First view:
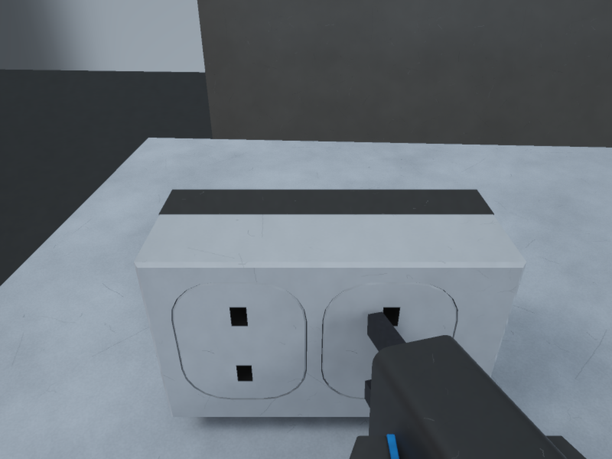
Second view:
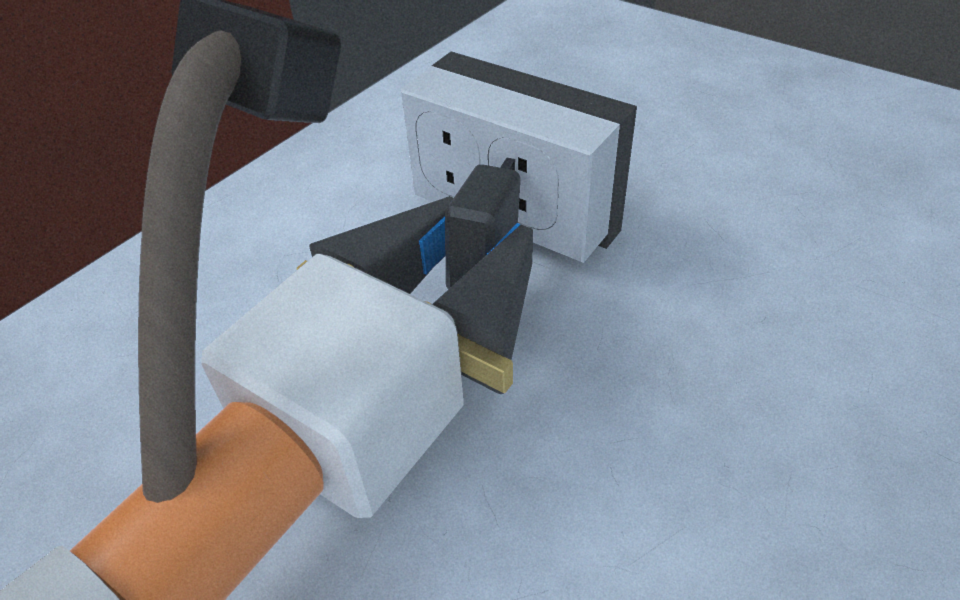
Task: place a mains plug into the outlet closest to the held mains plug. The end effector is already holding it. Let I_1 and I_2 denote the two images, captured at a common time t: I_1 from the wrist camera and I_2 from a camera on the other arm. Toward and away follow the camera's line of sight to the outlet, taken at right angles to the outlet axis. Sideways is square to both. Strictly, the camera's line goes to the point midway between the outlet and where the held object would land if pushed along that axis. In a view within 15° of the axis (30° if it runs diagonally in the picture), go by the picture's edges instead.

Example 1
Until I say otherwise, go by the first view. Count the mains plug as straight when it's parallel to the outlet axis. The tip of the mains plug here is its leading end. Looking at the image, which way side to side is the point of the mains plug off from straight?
Left
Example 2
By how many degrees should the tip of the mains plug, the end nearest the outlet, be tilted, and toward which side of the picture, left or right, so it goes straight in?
17.3° to the right
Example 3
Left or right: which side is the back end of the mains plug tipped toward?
Right
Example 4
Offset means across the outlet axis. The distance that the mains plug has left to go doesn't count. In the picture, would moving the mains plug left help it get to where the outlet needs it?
No
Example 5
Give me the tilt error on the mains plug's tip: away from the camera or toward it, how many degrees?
Away from the camera, 4.6°
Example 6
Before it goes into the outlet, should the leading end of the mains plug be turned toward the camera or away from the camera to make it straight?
toward
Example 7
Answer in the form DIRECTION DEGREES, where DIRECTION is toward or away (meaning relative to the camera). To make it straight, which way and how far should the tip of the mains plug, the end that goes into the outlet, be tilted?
toward 4.6
